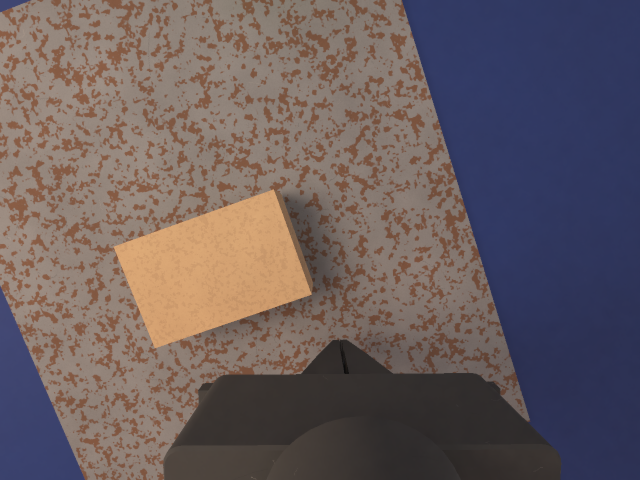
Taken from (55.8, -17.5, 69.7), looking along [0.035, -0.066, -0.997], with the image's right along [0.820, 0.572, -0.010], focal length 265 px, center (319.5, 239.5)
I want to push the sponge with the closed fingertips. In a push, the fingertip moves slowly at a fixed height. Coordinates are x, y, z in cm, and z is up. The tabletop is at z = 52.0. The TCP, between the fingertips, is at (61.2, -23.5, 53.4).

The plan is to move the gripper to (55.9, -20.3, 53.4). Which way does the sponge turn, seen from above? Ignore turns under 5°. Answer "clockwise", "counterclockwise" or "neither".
counterclockwise

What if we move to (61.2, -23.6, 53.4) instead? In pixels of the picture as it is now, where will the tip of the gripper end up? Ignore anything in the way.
(338, 347)

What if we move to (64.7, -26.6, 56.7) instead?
(364, 459)

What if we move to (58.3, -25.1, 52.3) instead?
(288, 333)
